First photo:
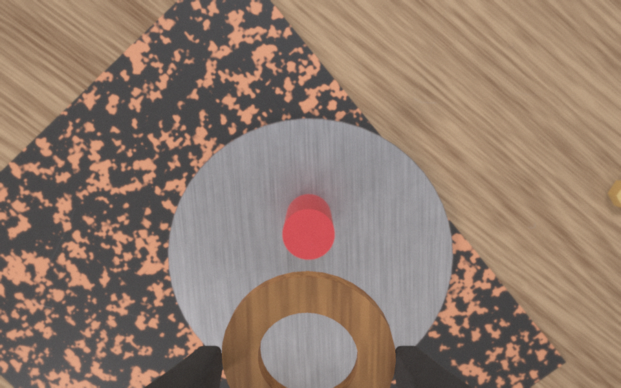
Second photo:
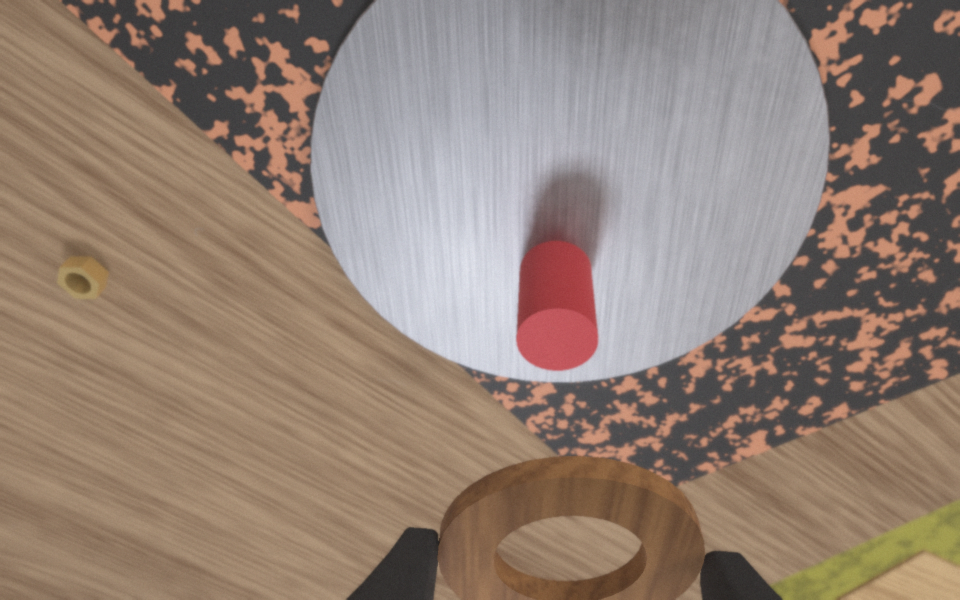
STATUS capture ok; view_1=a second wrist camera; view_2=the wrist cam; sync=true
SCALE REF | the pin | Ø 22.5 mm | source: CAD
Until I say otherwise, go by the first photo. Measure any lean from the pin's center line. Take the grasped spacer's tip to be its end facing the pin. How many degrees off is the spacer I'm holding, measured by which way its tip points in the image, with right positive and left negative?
3°

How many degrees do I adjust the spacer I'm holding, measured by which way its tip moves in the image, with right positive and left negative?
-3°

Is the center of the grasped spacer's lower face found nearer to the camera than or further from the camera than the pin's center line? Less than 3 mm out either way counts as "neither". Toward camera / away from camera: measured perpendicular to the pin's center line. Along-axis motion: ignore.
Further

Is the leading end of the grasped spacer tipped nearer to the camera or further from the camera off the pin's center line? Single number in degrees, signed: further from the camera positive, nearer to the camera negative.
-1
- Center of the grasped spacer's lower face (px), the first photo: x=308, y=349
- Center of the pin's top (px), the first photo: x=308, y=234
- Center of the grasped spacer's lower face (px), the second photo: x=567, y=539
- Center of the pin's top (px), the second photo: x=557, y=340
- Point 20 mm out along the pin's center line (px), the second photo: x=558, y=393
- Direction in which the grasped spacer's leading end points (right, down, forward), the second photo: [0.03, -0.60, 0.80]
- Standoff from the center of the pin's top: 69.8 mm
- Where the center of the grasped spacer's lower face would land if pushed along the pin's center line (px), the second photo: x=559, y=304
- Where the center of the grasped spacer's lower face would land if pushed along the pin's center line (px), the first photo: x=309, y=262
